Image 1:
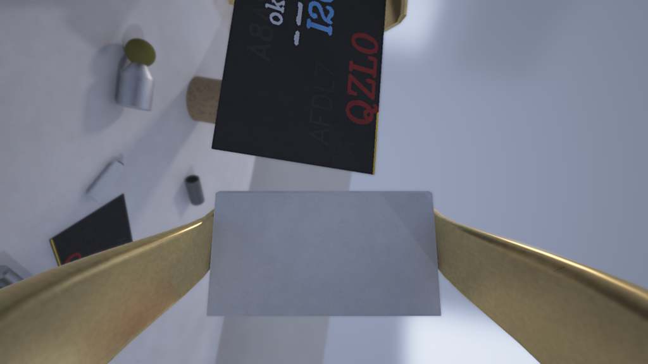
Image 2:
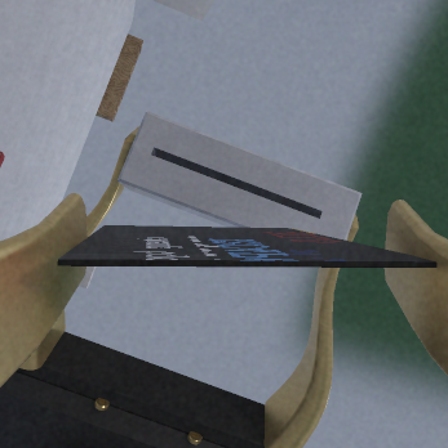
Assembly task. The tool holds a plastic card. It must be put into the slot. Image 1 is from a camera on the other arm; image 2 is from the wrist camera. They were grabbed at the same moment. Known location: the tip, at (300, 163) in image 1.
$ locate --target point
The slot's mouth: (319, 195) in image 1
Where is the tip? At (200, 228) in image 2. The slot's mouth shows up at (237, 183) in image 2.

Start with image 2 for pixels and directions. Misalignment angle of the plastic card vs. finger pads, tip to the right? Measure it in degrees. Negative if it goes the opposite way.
-9
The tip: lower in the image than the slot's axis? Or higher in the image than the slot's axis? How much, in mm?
lower, 13.8 mm
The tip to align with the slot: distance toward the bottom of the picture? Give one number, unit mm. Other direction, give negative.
-13.8
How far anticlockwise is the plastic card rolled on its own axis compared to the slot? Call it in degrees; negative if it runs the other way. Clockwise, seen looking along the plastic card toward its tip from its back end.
19
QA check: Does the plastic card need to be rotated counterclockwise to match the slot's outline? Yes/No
No
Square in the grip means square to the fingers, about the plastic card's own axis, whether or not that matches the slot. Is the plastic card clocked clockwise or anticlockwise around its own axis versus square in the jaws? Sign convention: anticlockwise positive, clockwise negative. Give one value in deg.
0
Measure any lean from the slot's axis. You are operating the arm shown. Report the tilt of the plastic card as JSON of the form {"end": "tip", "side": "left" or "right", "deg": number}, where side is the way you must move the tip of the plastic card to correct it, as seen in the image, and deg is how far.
{"end": "tip", "side": "right", "deg": 4}
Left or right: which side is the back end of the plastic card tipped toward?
Right
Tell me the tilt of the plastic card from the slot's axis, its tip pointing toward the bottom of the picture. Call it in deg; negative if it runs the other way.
-4
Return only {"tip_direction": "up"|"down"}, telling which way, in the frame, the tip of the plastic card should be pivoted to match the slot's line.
{"tip_direction": "down"}
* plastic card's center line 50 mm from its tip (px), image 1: (315, 24)
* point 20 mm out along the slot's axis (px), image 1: (319, 144)
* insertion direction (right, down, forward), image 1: [0.00, 0.98, -0.18]
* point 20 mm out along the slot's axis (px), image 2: (243, 176)
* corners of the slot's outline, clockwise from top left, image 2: (153, 147), (322, 211), (319, 218), (150, 154)
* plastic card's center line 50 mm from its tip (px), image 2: (224, 242)
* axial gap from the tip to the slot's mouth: 8.2 mm
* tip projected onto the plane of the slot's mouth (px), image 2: (199, 228)
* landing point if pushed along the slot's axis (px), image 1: (300, 188)
